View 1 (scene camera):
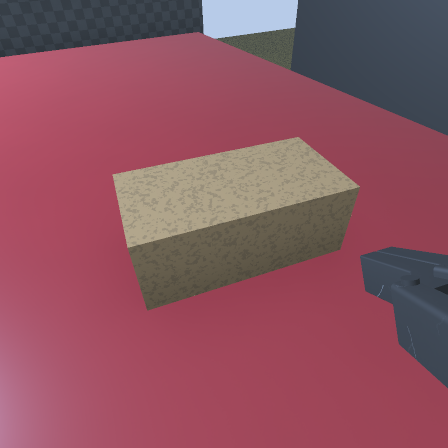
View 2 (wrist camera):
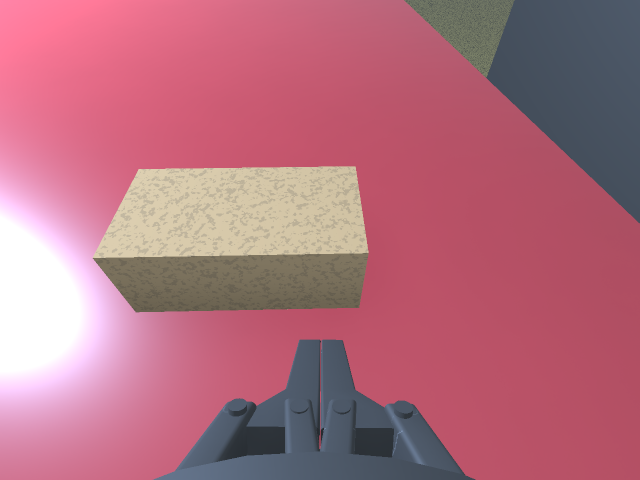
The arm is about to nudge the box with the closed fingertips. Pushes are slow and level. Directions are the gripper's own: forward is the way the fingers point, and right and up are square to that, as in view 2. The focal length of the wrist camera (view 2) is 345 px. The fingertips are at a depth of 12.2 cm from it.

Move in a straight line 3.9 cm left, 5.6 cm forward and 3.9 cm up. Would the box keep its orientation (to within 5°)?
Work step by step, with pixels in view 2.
The push goes from (320, 358) to (241, 220).
In view 2, it goes mostly up.
The center of mass is at (247, 237). Projected to the push's height, it's at (243, 218).
The push's line passes through the center of mass.
Pushing up, through the center of mass, slides it with almost no turn.
Answer: Yes.

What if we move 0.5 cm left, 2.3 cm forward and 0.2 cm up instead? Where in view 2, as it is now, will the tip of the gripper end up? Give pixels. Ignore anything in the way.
(308, 323)
